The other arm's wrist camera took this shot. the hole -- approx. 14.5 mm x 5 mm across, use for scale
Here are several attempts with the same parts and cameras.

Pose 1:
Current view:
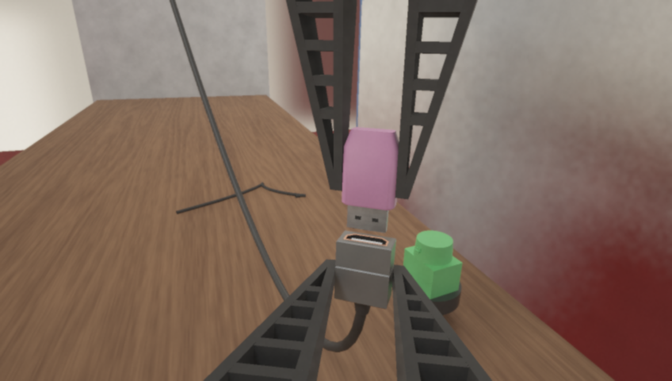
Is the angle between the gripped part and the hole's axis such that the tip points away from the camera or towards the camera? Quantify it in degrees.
0°

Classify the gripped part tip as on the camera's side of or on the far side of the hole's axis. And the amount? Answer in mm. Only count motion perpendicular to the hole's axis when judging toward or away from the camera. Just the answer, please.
camera's side, 0.1 mm

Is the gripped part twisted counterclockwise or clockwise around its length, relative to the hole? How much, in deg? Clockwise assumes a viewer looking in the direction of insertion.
0°

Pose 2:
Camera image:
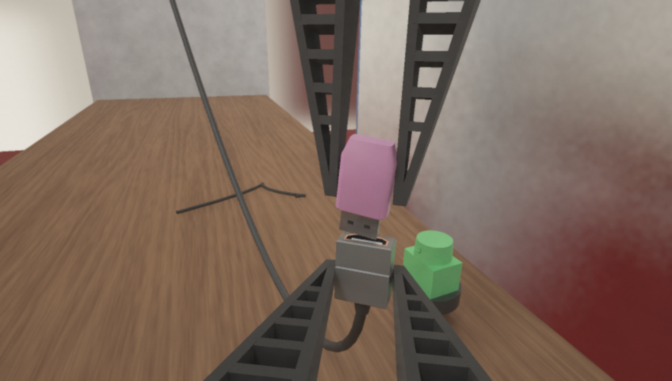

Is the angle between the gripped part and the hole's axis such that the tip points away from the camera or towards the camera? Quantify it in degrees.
away, 7°

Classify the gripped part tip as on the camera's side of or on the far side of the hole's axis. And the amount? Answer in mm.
far side, 1.9 mm

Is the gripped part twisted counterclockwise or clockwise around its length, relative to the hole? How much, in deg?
clockwise, 2°

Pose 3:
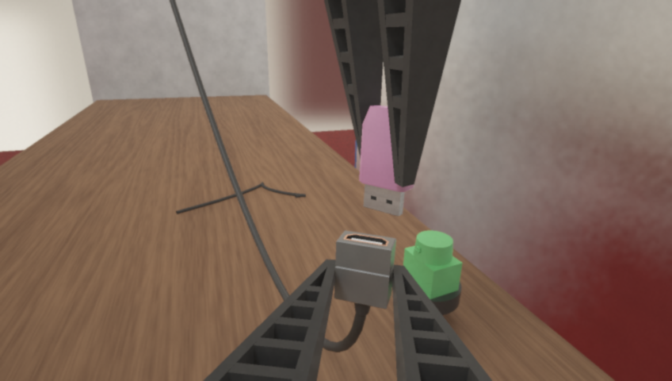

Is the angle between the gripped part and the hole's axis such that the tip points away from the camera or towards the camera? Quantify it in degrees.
towards, 1°

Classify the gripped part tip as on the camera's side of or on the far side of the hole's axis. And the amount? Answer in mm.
camera's side, 0.8 mm

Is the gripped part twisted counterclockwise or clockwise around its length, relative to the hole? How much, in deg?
clockwise, 20°

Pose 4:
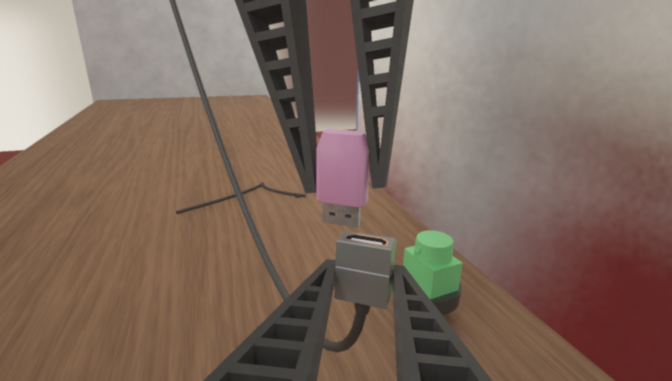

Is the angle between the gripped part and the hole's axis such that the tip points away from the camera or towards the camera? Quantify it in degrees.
away, 4°

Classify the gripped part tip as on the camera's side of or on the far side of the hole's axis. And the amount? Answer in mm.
far side, 8.7 mm

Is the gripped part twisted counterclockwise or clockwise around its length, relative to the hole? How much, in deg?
counterclockwise, 1°

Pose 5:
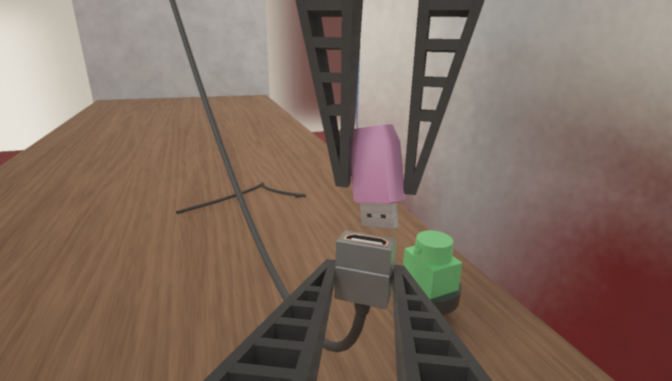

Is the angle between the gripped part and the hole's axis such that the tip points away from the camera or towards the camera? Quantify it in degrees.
towards, 10°

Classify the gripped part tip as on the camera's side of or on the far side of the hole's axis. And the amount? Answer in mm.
camera's side, 0.7 mm

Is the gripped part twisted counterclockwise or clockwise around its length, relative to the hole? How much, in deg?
clockwise, 26°

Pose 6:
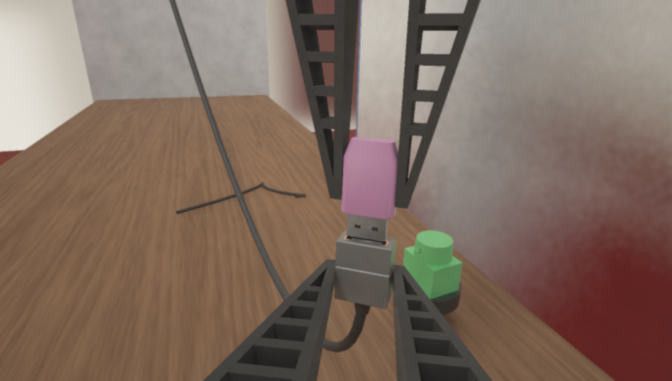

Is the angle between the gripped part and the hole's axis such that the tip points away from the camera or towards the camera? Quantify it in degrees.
0°

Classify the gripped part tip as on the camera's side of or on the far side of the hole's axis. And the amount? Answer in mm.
0.0 mm

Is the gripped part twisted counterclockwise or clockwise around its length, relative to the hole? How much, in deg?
0°

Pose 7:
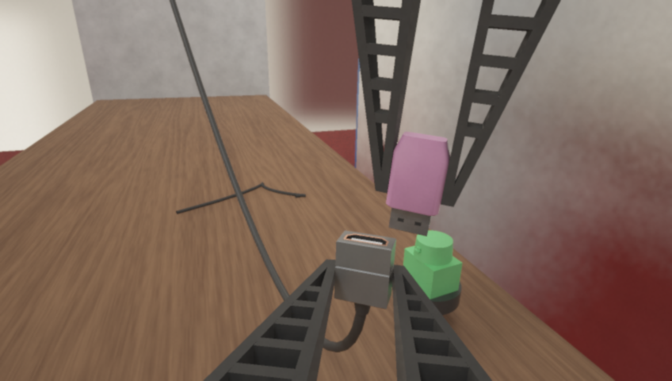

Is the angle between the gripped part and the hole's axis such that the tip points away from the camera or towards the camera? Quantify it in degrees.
away, 5°

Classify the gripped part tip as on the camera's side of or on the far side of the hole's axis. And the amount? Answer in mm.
far side, 5.4 mm

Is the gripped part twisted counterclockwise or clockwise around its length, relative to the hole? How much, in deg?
clockwise, 1°

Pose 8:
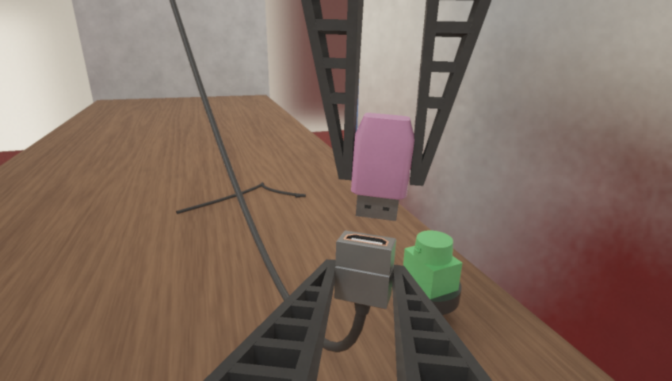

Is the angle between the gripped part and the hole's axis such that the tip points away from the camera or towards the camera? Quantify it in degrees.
away, 7°

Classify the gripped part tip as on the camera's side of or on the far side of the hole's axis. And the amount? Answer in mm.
camera's side, 1.5 mm

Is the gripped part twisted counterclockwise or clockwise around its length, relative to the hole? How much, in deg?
counterclockwise, 8°
